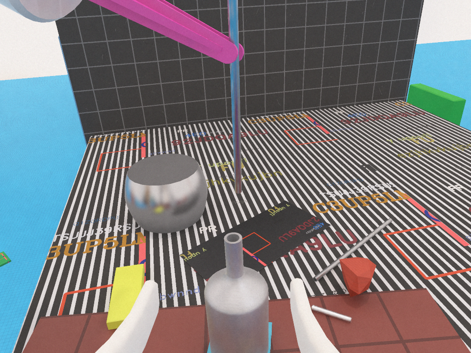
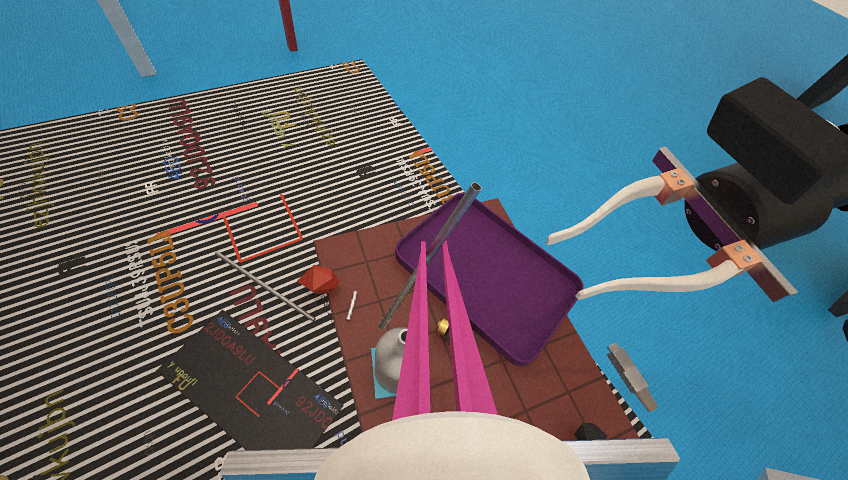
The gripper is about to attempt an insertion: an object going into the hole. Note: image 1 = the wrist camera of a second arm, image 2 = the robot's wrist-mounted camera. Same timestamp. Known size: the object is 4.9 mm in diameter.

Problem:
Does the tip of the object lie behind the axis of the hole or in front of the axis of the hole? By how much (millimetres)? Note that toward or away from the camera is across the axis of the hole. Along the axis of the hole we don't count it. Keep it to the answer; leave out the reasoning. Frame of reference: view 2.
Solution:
3.8 mm in front
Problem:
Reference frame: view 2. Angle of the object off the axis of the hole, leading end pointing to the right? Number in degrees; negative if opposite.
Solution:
-13
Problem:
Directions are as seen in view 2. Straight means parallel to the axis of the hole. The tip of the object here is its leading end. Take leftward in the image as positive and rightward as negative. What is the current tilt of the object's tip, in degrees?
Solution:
13°
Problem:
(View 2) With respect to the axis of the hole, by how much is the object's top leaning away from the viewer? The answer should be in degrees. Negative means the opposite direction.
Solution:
7
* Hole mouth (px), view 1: x=233, y=237
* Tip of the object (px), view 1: x=238, y=191
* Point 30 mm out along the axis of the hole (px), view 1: x=230, y=200
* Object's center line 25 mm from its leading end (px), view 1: x=237, y=163
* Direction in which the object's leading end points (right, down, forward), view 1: [0.02, 0.73, 0.68]
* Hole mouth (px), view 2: x=406, y=336
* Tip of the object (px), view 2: x=381, y=326
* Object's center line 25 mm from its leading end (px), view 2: x=391, y=311
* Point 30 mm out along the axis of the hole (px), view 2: x=409, y=323
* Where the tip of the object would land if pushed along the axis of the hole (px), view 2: x=380, y=337
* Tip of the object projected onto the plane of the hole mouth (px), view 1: x=239, y=221
